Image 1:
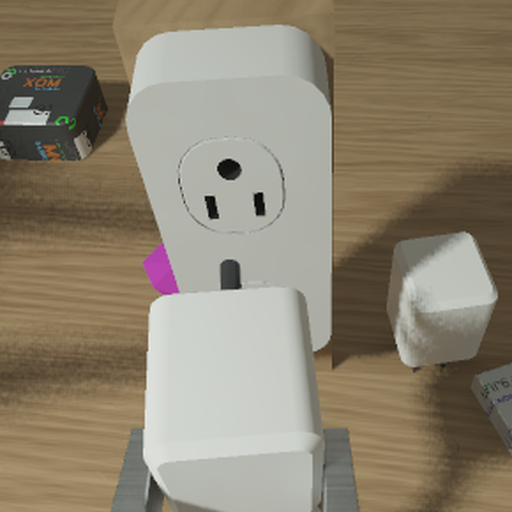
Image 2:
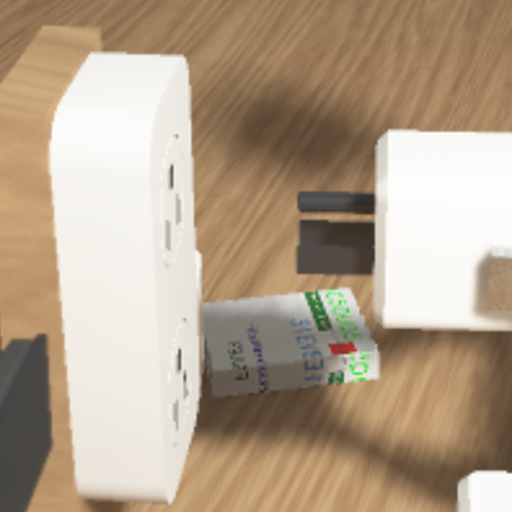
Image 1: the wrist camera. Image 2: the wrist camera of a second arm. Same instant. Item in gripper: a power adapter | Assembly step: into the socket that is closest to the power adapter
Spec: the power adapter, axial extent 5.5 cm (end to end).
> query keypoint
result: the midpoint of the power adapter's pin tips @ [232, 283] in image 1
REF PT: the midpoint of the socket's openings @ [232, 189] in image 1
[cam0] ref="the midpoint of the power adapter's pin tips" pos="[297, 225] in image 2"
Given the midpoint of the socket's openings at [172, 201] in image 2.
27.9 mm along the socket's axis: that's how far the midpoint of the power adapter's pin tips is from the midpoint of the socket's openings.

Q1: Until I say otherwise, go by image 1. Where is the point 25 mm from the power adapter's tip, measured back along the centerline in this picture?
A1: [236, 367]
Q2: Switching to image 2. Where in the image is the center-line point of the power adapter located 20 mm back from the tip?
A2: [388, 227]
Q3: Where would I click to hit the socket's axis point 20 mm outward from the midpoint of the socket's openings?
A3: [262, 205]
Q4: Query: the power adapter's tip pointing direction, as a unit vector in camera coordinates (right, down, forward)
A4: [-1.00, -0.02, 0.04]
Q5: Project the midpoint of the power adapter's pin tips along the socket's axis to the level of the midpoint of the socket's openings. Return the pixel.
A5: [173, 219]
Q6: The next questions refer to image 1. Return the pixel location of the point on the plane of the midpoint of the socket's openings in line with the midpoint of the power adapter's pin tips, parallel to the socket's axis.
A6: [234, 204]
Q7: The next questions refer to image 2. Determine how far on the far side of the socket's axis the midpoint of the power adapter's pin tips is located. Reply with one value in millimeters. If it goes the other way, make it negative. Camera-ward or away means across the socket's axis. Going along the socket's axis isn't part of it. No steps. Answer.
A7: 2.0
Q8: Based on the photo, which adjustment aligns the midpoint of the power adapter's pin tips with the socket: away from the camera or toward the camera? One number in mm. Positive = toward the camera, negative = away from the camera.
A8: 2.0
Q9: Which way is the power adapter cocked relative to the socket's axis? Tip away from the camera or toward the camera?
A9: toward
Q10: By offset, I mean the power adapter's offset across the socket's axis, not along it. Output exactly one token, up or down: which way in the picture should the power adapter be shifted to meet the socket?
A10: up
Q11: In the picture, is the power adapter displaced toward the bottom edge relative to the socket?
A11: Yes
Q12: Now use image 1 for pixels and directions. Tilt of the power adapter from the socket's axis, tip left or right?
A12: left
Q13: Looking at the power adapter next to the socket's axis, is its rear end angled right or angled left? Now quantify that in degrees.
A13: right, 3 deg
